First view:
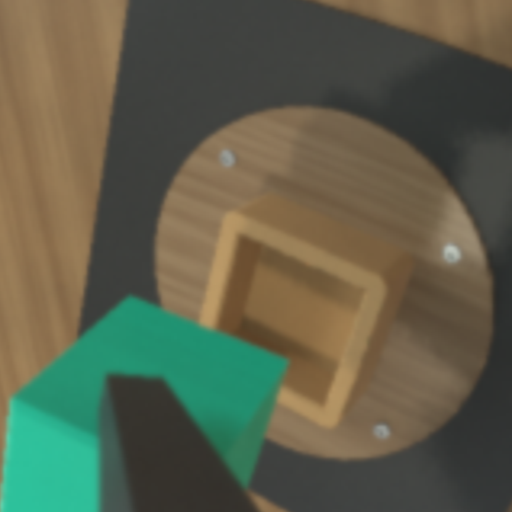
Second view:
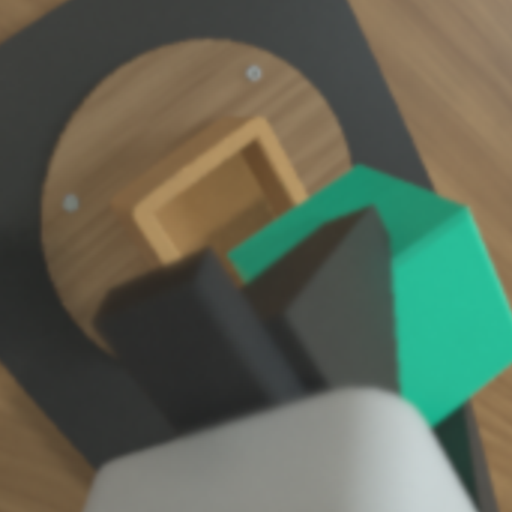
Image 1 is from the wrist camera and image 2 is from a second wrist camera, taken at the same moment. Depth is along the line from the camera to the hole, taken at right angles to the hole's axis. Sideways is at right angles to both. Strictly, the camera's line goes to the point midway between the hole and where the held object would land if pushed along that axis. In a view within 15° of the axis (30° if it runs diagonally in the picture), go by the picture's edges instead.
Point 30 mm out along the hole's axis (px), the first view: (222, 371)
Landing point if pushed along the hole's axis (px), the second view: (238, 237)
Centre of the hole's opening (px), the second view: (238, 227)
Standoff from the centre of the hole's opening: 45 mm
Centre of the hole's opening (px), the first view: (282, 322)
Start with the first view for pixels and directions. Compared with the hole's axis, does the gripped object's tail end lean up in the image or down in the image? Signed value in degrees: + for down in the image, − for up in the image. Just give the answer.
7.6
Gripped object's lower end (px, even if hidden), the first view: (192, 393)
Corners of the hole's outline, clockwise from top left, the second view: (154, 214), (256, 138), (313, 239), (221, 315)
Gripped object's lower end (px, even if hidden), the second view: (326, 268)
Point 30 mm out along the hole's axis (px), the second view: (292, 245)
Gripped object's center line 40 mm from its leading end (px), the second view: (419, 333)
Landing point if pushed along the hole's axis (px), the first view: (289, 316)
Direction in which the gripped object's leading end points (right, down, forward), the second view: [-0.49, -0.37, 0.79]
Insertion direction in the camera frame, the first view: [0.63, -0.35, 0.69]
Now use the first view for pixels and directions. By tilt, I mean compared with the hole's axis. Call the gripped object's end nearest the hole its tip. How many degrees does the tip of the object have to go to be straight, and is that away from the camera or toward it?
4.3°, toward the camera
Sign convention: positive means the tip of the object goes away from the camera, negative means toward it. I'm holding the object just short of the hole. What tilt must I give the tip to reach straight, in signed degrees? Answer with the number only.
-4.3
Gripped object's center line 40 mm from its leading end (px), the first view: (96, 508)
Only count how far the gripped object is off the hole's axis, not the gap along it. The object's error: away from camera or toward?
Toward the camera.
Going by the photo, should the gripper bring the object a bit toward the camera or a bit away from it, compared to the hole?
A bit away from the camera, 3 mm.
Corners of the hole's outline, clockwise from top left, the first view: (238, 234), (364, 291), (323, 408), (209, 349)
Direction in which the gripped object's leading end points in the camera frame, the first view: [0.51, -0.41, 0.76]
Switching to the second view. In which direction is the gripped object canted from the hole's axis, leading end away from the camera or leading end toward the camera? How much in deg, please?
Away, 5.2°
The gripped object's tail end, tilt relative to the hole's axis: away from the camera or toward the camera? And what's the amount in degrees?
Toward, 5.2°
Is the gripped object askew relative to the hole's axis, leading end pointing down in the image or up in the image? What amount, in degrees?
Up, 7.1°
